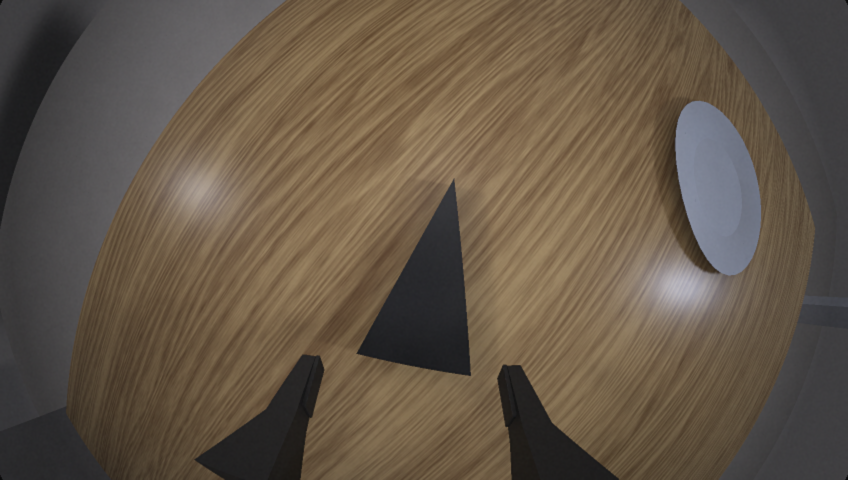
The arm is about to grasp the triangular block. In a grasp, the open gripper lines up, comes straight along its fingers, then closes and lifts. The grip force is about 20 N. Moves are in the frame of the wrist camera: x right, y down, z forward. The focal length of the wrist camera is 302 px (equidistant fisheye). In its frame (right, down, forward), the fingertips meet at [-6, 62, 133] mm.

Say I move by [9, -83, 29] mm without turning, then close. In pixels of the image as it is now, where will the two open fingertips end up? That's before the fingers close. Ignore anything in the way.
[351, 196] and [506, 205]

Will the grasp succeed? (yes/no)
no

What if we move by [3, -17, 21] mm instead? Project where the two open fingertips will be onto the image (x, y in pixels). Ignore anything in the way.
[337, 318] and [497, 326]

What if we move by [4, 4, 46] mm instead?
[351, 341] and [488, 347]

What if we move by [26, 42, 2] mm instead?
[379, 433] and [536, 430]

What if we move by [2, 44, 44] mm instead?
[352, 396] and [482, 402]
